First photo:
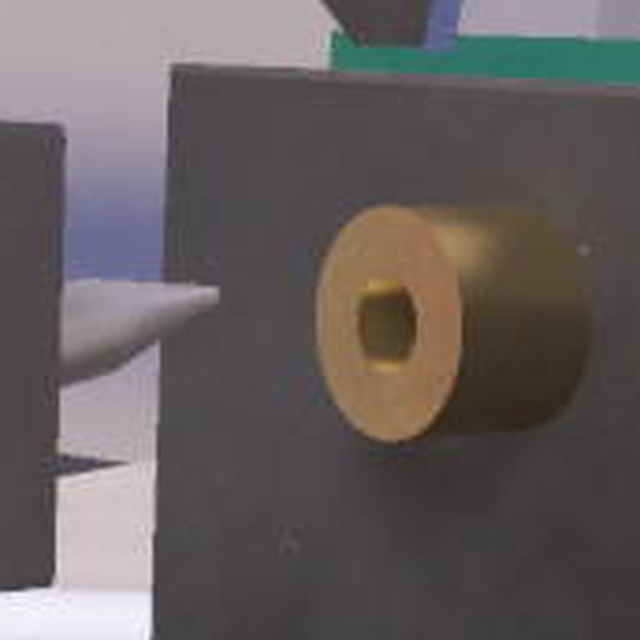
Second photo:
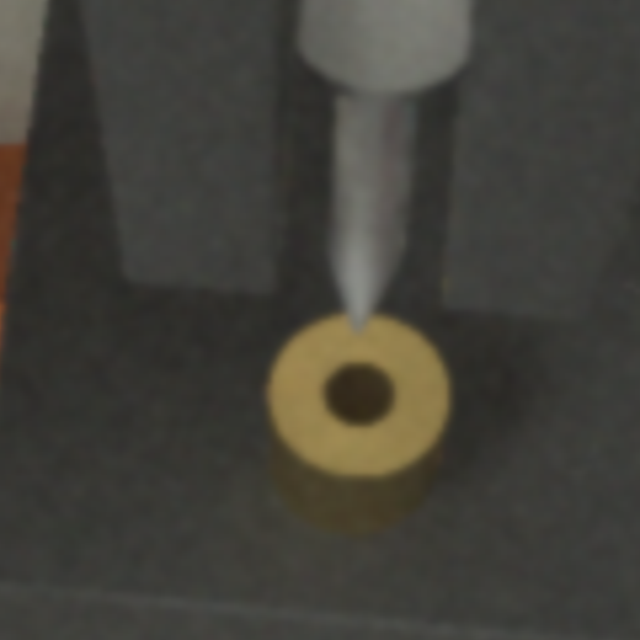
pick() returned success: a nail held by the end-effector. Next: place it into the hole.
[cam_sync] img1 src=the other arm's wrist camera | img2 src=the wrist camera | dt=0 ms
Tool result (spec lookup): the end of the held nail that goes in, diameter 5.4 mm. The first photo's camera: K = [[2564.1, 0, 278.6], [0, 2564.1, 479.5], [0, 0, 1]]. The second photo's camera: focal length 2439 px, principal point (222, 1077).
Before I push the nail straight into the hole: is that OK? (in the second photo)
No. Swing the nail's back end 12 degrees closer to the camera, pivoting on its tip. Shift the nail 0.6 mm right and 2.1 mm farther from the camera. Then guide it straight in.

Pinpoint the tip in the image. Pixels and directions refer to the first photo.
(215, 293)

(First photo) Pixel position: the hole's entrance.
(386, 323)

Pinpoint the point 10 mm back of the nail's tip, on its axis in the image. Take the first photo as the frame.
(65, 335)

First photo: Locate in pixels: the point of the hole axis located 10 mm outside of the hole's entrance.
(248, 328)

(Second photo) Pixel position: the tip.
(358, 329)

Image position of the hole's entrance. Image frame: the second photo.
(359, 394)

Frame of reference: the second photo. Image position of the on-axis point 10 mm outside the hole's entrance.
(366, 325)

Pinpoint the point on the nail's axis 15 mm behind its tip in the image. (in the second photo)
(372, 170)

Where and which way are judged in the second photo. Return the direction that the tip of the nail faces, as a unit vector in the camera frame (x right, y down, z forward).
[-0.01, 0.44, 0.90]

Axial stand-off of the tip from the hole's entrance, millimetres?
12.8 mm

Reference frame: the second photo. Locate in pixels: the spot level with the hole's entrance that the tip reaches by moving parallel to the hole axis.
(349, 418)

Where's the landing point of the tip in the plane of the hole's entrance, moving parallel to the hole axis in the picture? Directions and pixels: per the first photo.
(393, 289)
